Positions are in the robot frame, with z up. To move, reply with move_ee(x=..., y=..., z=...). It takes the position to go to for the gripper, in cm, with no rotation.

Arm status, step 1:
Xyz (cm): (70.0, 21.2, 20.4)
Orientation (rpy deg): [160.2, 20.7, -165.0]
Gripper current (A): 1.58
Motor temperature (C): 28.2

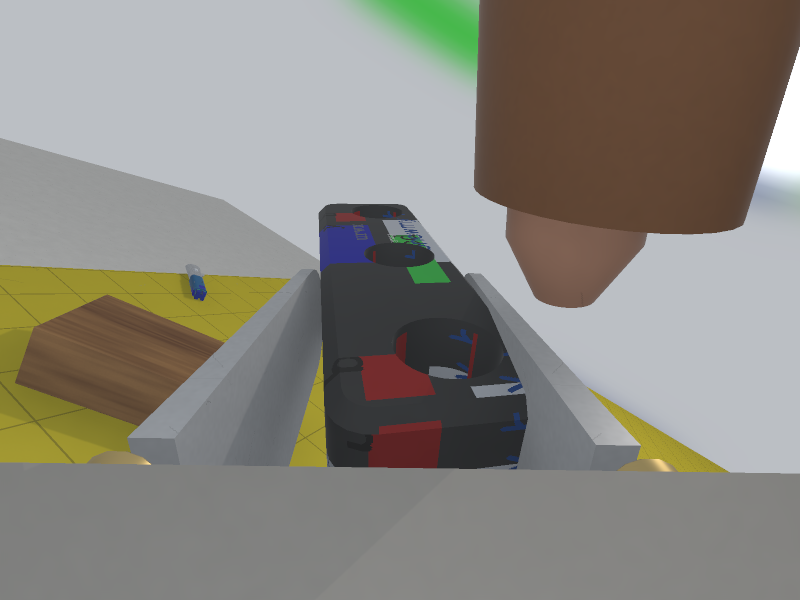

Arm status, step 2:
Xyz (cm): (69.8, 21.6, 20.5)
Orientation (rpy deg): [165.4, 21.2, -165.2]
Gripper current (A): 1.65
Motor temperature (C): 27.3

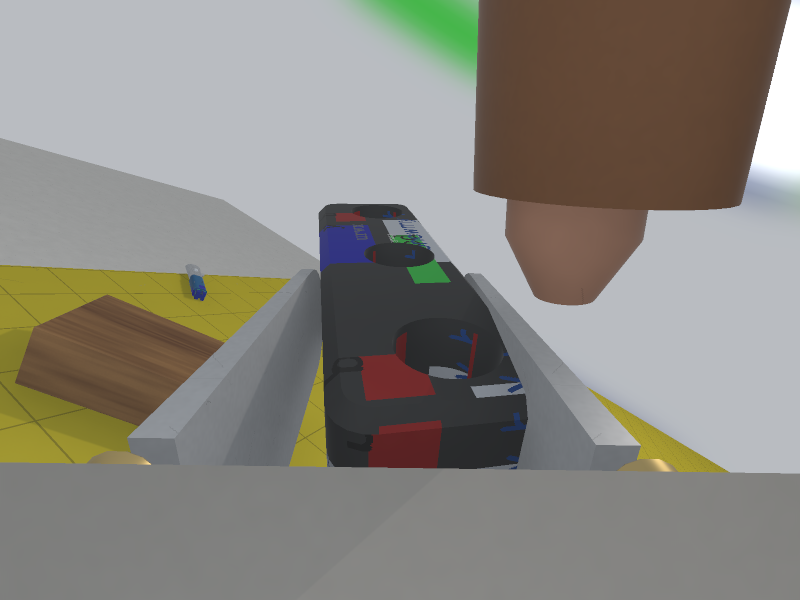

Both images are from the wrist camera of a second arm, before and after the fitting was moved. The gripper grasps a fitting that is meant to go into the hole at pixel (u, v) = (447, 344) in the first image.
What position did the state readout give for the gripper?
(69.8, 21.6, 20.5)
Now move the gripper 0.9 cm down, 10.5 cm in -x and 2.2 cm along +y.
move_ee(x=59.3, y=23.8, z=19.6)
